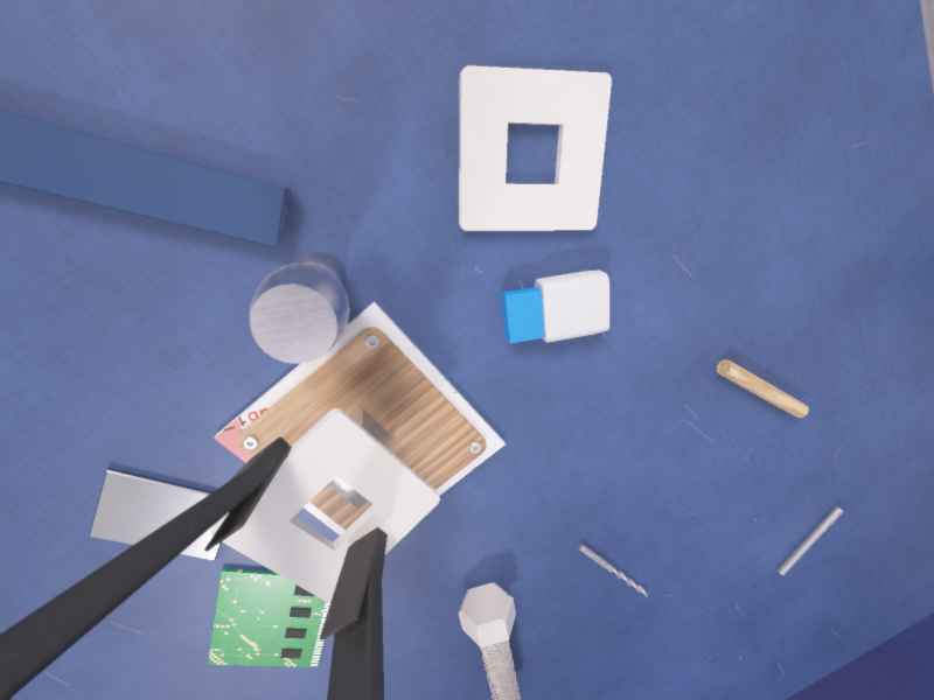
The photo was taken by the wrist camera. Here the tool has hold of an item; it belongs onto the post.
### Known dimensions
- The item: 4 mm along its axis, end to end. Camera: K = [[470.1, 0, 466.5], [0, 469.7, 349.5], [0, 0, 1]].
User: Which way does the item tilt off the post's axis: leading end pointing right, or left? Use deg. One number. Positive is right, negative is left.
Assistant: -11
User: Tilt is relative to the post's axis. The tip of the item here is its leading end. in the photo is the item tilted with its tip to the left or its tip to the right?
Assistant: left
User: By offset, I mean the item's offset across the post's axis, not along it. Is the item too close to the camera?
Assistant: No.
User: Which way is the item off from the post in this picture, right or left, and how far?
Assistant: Left, 7.8 mm
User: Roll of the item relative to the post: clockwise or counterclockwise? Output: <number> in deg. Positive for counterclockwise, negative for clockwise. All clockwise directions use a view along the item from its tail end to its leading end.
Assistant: 0
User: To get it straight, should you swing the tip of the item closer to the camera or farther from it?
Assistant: closer
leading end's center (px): (333, 506)
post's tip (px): (359, 478)
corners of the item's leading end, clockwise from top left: (208, 524), (336, 404), (438, 492), (331, 596)
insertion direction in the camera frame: [-0.17, -0.35, 0.92]
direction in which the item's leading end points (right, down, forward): [-0.37, -0.30, 0.88]
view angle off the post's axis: 35 degrees
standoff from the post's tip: 10.0 mm
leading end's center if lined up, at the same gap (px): (357, 495)
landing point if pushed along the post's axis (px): (336, 489)
